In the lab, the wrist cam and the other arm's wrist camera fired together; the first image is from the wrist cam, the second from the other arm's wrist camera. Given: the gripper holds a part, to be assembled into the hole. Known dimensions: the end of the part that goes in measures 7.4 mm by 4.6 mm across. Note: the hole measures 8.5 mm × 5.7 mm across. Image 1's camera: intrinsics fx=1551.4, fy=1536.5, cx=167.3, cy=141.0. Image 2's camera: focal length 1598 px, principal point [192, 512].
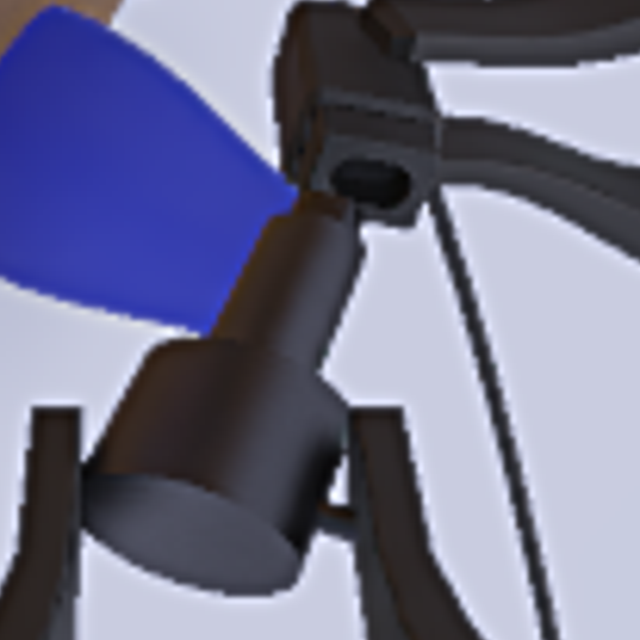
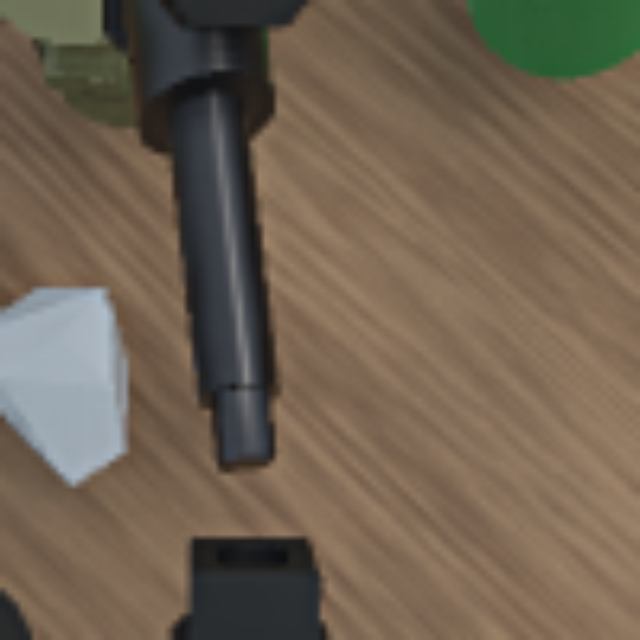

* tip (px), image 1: [329, 210]
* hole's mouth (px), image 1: [370, 184]
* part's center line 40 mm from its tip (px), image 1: [211, 472]
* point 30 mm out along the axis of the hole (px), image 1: [408, 358]
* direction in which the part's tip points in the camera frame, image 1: [0.33, -0.51, 0.80]
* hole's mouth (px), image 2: [252, 554]
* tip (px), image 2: [246, 464]
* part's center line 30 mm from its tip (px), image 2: [205, 115]
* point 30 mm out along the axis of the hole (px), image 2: [254, 169]
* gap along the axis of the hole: 6.5 mm
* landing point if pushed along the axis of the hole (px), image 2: [246, 541]
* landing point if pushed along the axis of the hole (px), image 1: [323, 178]
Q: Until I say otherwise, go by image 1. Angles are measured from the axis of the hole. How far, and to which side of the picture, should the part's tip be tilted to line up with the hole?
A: 19° to the left
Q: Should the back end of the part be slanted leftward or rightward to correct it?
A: It should be slanted rightward.
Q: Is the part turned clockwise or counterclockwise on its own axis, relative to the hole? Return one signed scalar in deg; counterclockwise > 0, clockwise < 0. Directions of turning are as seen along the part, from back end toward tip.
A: 7
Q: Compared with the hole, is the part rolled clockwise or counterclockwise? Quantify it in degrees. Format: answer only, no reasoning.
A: counterclockwise, 7 deg
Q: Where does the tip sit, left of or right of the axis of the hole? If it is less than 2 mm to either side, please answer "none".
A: left
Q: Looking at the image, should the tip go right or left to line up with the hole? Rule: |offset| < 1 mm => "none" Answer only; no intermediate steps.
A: right
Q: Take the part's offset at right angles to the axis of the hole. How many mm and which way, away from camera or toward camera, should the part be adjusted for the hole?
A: 1.9 mm away from the camera.
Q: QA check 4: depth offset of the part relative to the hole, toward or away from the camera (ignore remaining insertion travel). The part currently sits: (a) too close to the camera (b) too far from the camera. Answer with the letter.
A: a
